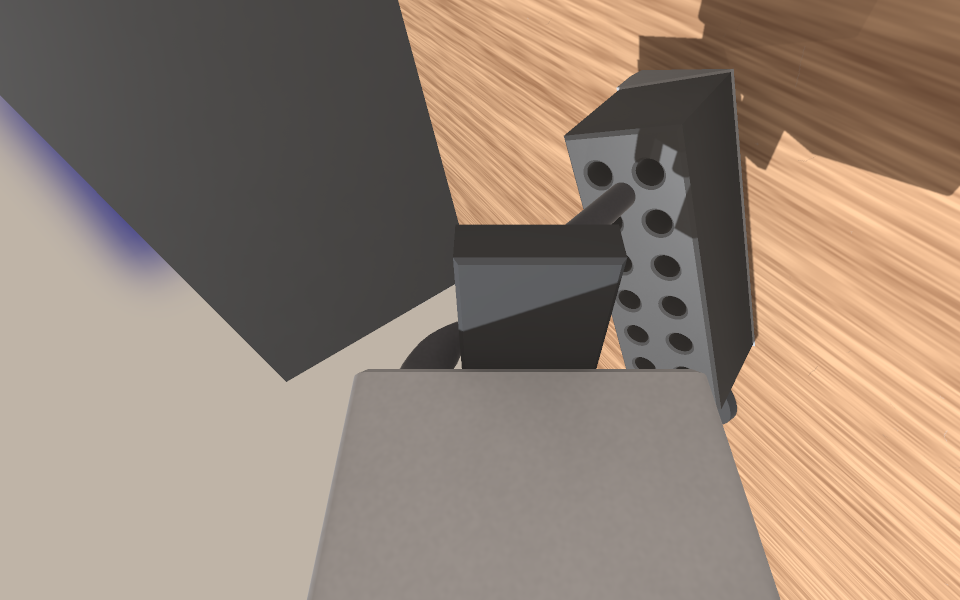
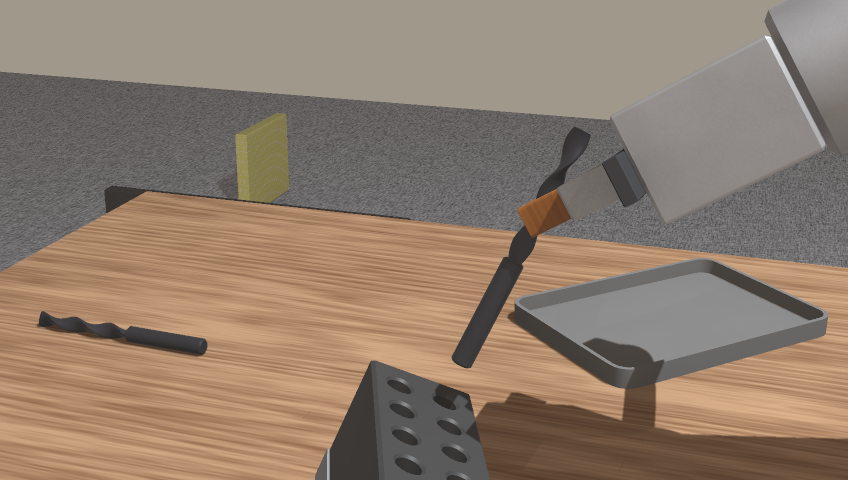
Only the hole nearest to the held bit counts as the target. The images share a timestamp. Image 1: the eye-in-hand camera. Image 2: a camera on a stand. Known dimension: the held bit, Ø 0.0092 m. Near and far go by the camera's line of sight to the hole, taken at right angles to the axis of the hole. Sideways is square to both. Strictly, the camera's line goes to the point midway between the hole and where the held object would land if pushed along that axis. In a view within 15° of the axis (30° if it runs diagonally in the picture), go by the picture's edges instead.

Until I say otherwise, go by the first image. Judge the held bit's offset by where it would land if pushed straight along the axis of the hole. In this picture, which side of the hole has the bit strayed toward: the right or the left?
It has strayed toward the left.

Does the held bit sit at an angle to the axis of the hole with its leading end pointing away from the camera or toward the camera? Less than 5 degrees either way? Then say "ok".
away

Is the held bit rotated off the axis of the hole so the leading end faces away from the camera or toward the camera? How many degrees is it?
away, 9 degrees
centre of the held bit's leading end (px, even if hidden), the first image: (623, 194)
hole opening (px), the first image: (648, 173)
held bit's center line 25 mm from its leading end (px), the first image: (589, 223)
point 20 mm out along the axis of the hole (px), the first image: (622, 201)
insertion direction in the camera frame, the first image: [0.59, -0.60, 0.53]
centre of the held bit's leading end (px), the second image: (460, 364)
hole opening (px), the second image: (445, 401)
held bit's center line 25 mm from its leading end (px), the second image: (488, 310)
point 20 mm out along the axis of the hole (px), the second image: (465, 360)
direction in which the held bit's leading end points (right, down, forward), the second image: [-0.45, 0.88, 0.13]
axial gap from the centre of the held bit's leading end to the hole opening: 17 mm
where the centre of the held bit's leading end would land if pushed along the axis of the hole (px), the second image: (443, 399)
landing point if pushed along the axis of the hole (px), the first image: (645, 170)

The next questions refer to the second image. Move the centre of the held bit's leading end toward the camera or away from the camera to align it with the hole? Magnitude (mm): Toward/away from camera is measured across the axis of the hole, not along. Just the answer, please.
toward, 1 mm

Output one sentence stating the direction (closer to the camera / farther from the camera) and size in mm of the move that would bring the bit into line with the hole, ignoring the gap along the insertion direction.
Move it 1 mm closer to the camera.
